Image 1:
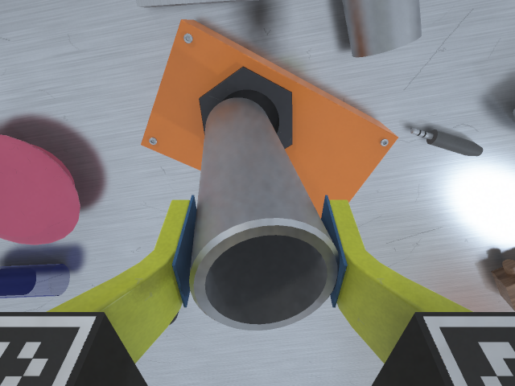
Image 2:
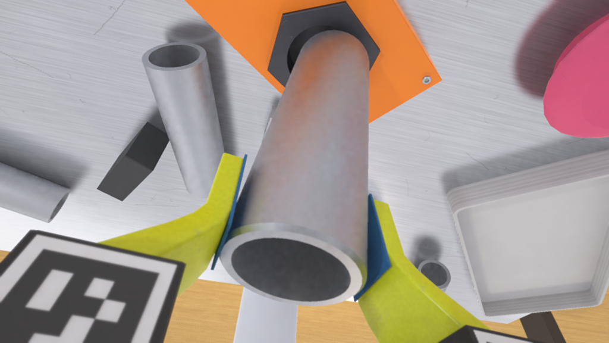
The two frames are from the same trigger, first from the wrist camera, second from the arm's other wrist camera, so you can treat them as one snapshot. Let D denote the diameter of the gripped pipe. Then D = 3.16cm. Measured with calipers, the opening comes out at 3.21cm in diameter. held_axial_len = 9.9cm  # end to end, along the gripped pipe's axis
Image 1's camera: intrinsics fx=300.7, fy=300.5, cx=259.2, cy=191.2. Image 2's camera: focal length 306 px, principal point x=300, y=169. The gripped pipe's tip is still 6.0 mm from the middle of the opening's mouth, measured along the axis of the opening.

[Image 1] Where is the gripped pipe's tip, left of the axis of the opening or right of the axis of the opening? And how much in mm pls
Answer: 4 mm left
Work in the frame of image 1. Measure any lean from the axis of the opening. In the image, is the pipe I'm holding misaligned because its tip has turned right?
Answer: No
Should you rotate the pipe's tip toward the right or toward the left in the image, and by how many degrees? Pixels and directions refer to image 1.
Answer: Toward the right, 6.9°
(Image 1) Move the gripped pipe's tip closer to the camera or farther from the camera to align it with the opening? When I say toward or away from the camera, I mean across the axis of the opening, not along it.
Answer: Closer
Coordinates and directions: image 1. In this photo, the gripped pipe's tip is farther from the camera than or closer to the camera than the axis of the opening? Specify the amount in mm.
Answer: 3 mm farther
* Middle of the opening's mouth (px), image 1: x=247, y=122
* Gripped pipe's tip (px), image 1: x=238, y=130
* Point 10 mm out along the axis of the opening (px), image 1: x=246, y=128
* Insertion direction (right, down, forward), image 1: [0.00, -0.49, 0.87]
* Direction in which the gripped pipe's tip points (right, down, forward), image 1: [-0.12, -0.49, 0.86]
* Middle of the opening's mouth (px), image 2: x=321, y=61
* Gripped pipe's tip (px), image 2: x=332, y=67
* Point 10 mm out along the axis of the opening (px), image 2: x=321, y=72
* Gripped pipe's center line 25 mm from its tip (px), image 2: x=326, y=96
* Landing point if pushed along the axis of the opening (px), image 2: x=332, y=61
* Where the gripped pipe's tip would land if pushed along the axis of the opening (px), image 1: x=238, y=126
